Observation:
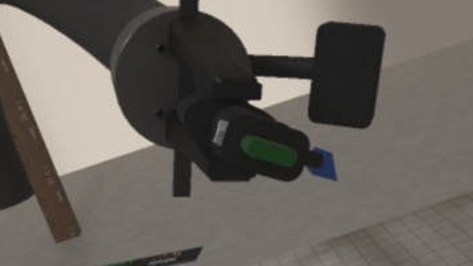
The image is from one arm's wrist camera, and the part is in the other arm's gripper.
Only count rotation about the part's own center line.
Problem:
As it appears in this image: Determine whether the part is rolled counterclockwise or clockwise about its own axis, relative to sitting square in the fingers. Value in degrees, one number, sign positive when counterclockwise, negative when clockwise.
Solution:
-15
